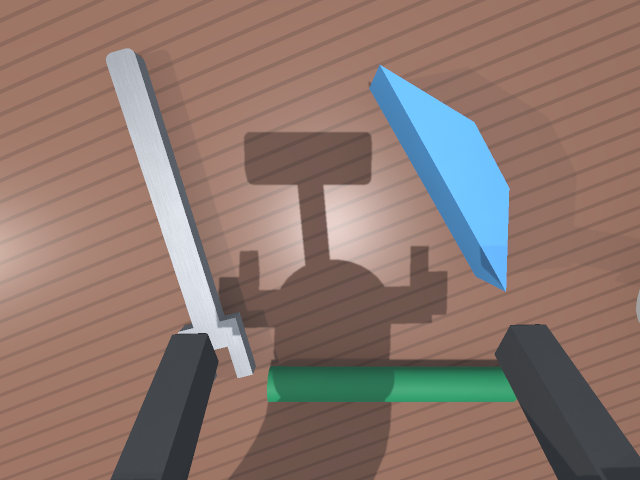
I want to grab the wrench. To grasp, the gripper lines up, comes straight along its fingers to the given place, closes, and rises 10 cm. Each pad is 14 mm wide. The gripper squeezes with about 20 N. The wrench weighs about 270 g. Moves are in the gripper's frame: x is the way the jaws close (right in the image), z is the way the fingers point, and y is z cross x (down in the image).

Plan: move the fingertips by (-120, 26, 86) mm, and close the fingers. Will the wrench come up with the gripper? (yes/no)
yes

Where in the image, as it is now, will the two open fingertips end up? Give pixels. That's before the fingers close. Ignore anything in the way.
(56, 247) and (207, 243)

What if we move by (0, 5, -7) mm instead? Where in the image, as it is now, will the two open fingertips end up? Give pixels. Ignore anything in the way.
(212, 374) and (504, 367)

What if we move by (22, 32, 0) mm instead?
(294, 393) and (532, 387)

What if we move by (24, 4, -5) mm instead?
(292, 365) and (584, 358)
